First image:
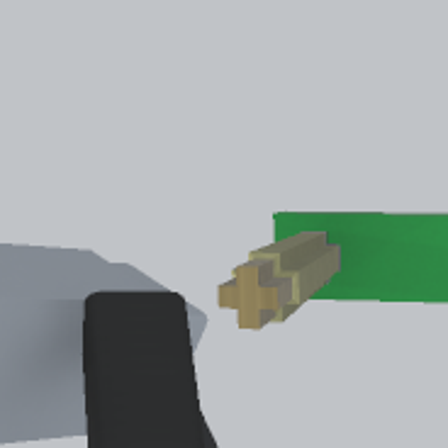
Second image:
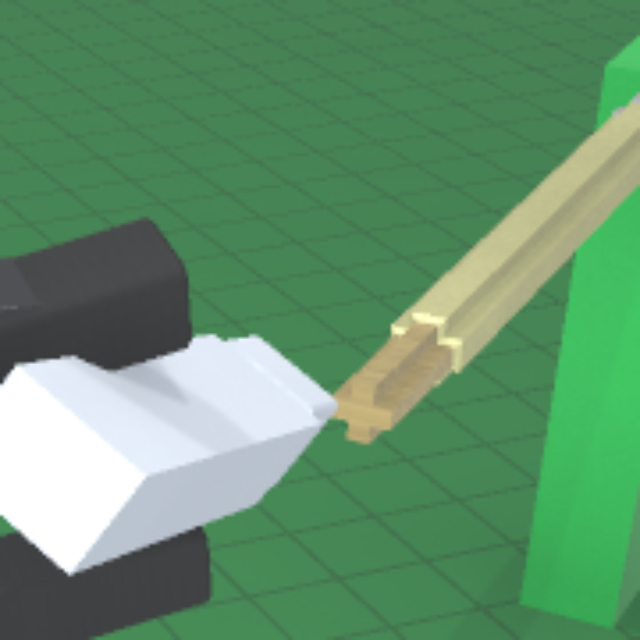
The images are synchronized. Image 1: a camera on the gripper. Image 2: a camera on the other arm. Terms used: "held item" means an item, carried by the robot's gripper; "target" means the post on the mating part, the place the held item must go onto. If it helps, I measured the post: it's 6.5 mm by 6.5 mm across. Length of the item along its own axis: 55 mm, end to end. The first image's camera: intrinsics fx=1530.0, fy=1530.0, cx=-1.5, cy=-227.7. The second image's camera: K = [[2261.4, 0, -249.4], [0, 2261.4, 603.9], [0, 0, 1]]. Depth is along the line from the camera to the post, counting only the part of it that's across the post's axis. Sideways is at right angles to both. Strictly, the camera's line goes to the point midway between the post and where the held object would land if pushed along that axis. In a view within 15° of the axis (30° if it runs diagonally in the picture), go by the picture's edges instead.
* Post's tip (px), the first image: (248, 297)
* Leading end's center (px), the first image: (145, 338)
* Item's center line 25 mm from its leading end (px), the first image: (1, 340)
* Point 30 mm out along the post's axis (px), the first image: (210, 320)
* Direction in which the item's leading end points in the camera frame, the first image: [0.57, 0.28, 0.78]
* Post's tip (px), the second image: (360, 413)
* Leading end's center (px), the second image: (262, 411)
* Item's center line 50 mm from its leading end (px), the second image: (66, 464)
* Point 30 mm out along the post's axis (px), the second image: (237, 536)
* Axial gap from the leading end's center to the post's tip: 19.7 mm
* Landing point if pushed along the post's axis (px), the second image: (343, 337)
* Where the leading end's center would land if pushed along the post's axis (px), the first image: (177, 321)

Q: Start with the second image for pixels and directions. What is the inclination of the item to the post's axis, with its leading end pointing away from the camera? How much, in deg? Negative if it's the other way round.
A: +17.9

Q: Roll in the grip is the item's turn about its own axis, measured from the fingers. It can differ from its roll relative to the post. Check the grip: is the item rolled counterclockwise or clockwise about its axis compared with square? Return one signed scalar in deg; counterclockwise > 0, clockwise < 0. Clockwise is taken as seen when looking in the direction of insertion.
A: -29.8

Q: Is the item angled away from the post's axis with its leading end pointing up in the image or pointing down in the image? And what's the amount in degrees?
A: Down, 7.8°

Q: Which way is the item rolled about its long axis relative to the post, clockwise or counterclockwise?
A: Clockwise

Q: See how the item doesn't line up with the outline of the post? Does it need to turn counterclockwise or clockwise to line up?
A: counterclockwise
